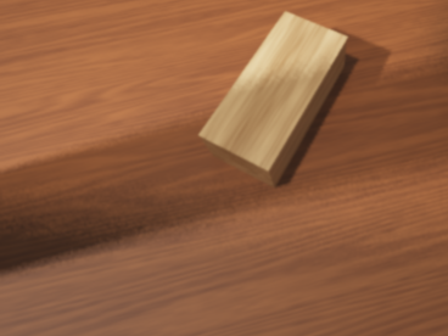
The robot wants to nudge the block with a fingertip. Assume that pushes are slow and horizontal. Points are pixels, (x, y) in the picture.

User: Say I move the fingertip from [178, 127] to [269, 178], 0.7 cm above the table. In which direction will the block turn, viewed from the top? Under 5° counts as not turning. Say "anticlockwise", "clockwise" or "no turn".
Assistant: anticlockwise
